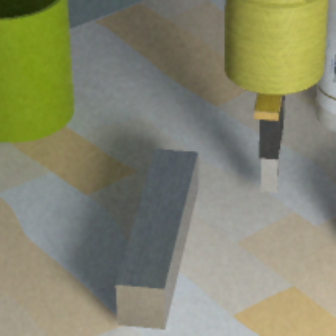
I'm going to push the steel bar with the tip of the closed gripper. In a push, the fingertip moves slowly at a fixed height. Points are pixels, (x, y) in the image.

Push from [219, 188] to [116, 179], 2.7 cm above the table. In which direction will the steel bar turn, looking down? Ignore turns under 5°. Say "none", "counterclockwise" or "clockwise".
counterclockwise

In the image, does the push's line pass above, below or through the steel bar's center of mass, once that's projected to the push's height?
Above it

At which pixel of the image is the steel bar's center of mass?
[159, 234]

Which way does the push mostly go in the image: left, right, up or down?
left
